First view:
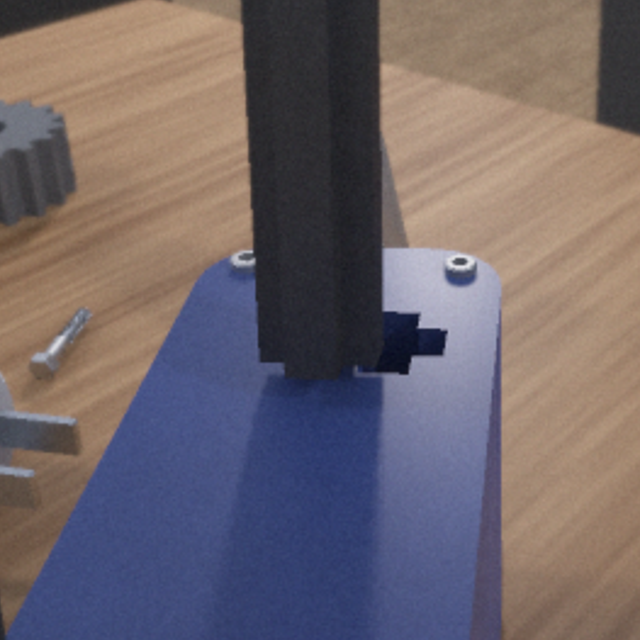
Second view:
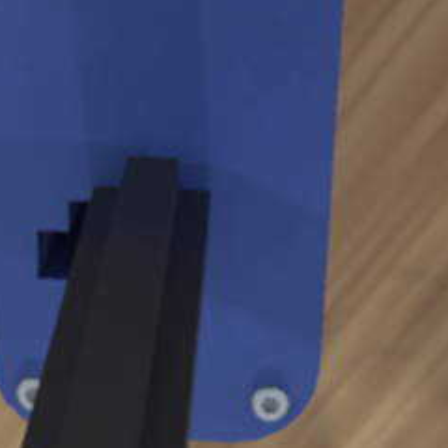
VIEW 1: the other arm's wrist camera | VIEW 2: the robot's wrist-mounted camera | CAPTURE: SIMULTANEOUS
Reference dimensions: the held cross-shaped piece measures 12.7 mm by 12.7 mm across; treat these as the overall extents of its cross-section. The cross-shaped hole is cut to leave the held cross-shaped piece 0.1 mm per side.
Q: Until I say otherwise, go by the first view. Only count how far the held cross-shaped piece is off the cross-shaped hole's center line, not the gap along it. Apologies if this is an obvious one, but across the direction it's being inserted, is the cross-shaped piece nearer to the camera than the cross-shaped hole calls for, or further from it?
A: nearer

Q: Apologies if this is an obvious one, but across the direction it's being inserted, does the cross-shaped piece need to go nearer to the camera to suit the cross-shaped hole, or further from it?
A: further

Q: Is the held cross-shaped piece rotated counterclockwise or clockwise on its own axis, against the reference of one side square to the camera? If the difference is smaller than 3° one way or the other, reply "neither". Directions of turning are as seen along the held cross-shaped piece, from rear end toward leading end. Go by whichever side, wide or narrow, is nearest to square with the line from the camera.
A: Clockwise

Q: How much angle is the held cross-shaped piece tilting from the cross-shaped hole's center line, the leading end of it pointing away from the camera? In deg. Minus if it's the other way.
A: -9

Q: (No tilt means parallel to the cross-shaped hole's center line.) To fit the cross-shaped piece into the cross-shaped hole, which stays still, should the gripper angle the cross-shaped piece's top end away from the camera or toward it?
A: Angle the top end 9 degrees toward the camera.

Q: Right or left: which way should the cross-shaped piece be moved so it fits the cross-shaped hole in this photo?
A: right

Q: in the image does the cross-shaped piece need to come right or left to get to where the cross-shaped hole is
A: right

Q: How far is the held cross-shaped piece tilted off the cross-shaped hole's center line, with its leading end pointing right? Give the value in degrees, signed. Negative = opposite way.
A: -3

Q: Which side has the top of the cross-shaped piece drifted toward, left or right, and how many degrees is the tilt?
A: Right, 3°

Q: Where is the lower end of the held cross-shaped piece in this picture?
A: (322, 353)

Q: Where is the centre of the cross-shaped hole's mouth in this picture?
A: (390, 341)

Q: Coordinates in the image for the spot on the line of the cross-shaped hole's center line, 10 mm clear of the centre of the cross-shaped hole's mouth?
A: (385, 267)

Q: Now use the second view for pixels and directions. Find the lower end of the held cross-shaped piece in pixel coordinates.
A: (151, 211)

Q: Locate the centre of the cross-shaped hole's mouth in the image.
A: (93, 256)

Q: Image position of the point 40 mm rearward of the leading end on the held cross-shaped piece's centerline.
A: (115, 404)

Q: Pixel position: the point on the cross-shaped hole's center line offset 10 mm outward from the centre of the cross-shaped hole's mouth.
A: (84, 284)

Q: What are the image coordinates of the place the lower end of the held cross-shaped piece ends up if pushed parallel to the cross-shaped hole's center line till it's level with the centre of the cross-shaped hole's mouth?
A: (152, 205)

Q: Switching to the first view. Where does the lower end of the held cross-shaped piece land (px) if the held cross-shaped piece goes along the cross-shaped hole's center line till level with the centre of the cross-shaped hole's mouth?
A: (324, 370)

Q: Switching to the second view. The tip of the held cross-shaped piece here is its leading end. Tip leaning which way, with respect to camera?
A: Toward the camera.

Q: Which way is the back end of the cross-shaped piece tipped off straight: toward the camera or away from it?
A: The back end is tipped away from the camera.
